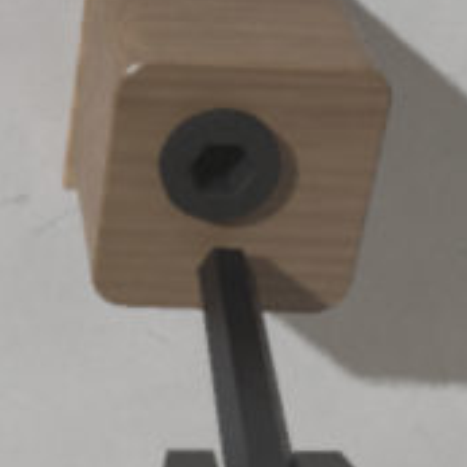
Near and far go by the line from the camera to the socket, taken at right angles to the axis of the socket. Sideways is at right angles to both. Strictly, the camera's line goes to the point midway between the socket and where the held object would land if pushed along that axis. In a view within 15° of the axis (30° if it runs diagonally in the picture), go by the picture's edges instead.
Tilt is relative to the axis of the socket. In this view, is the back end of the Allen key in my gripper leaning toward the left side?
Yes
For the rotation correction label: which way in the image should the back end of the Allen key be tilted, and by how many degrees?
Right, 3°
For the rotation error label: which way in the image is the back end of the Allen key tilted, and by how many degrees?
Left, 3°
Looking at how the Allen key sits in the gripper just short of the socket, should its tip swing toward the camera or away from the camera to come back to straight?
Its tip should swing 10° toward the camera.
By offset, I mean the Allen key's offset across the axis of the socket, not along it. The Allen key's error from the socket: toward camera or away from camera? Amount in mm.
Away from camera, 14 mm.
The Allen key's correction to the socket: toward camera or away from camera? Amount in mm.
Toward camera, 14 mm.
